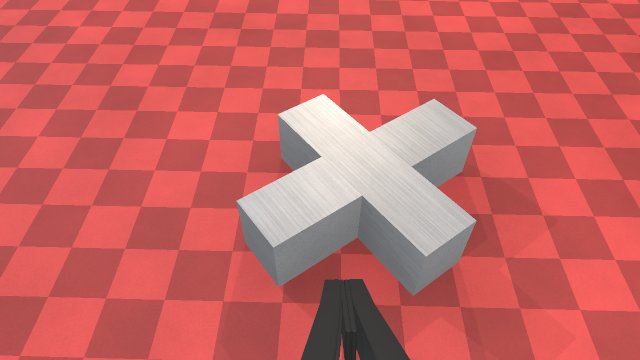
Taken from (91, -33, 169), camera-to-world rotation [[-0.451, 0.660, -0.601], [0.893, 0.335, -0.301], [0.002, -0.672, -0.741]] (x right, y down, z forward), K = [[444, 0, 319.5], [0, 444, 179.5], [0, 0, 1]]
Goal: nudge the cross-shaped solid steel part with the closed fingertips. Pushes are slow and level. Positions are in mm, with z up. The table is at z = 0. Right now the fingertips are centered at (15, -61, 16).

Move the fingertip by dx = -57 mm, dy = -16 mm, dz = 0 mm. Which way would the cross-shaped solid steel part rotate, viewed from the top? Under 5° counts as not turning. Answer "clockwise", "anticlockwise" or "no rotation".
no rotation
